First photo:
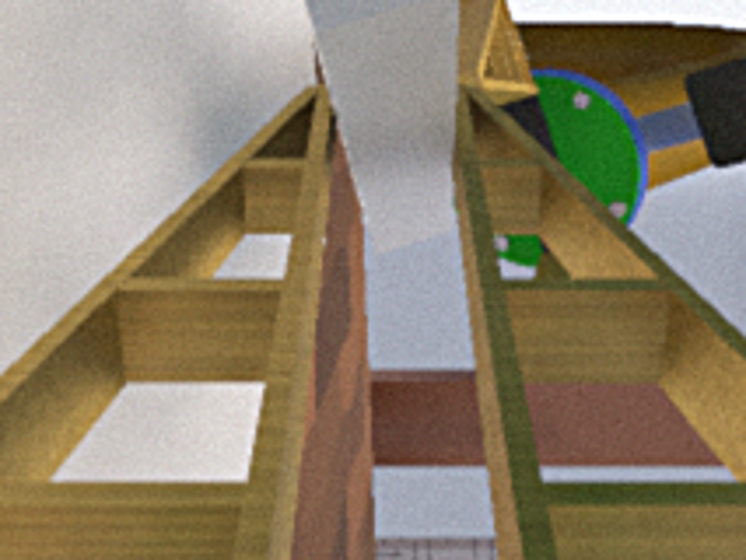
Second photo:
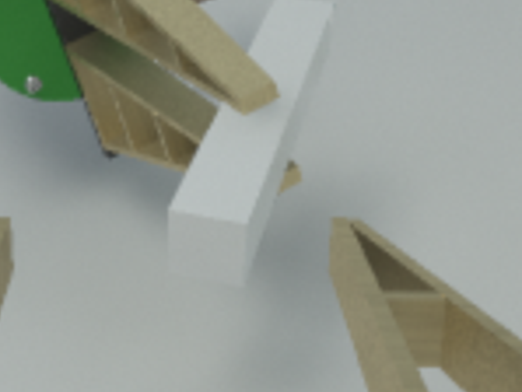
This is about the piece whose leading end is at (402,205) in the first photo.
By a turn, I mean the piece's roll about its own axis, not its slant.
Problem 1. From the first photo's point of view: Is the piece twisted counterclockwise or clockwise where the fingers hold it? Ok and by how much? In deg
counterclockwise, 17.2°
